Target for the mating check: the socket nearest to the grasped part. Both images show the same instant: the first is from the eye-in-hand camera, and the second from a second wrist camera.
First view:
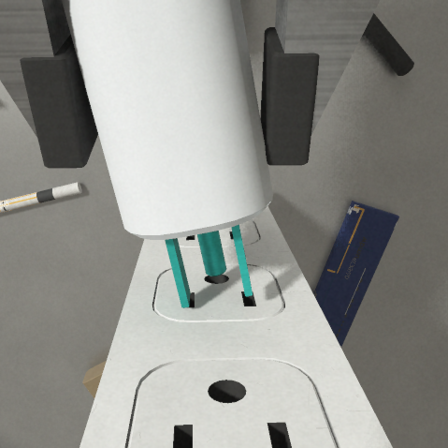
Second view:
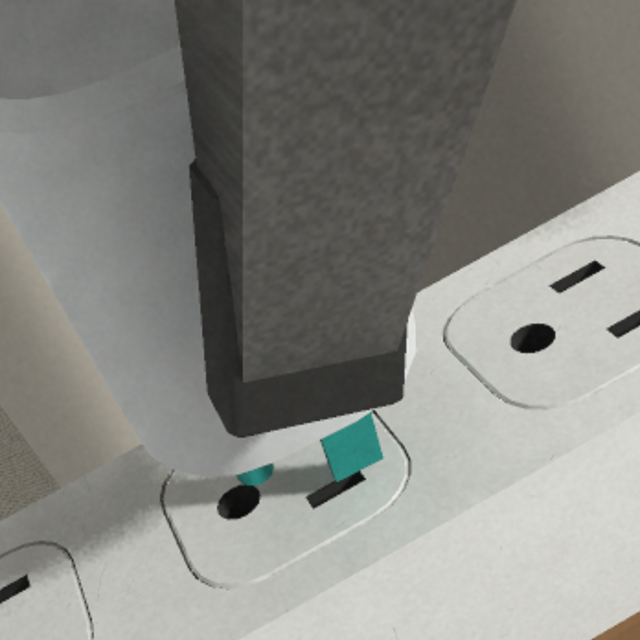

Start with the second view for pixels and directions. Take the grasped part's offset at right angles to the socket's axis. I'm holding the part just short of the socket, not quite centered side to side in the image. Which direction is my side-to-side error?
Rightward.
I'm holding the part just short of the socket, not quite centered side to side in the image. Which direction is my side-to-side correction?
Leftward.
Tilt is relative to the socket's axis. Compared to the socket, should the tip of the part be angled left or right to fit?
Right.
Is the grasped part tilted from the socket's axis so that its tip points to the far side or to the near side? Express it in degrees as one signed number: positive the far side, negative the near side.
10.7
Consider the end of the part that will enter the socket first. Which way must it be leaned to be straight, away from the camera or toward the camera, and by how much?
Toward the camera, 10.7°
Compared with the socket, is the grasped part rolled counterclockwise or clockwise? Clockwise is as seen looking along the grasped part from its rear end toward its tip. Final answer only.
clockwise
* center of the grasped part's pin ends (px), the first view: (216, 284)
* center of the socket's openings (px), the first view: (217, 289)
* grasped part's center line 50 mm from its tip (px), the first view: (162, 37)
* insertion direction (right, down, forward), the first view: [0.01, 0.96, 0.29]
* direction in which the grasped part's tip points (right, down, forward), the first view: [0.20, 0.92, 0.32]
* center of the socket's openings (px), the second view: (279, 478)
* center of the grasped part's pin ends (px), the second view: (298, 450)
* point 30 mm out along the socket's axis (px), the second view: (184, 290)
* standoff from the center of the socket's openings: 2.8 mm
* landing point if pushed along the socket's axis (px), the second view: (306, 465)
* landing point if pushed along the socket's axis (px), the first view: (217, 296)
